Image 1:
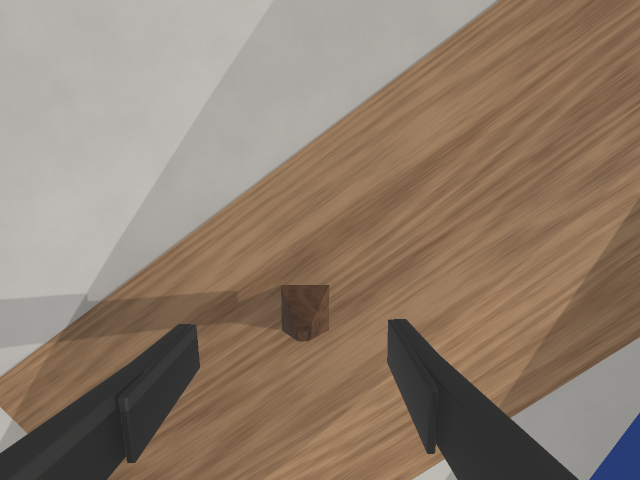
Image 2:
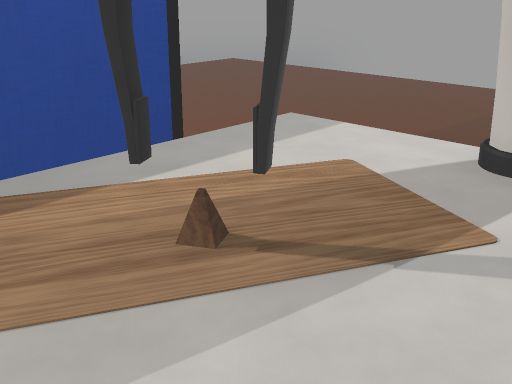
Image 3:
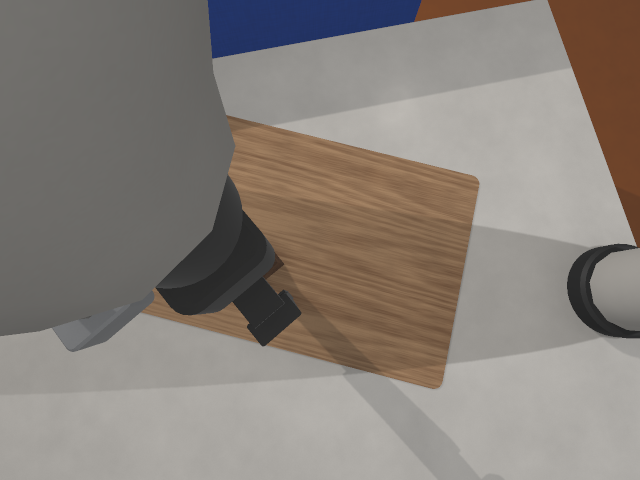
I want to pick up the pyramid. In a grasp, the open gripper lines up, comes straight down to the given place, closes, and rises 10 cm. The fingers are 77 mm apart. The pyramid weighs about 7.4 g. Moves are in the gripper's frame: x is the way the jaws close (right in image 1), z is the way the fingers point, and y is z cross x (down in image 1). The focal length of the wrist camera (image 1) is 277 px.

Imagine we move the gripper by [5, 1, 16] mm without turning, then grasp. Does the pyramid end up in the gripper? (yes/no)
no

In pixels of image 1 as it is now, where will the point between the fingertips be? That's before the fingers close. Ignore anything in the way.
[307, 327]
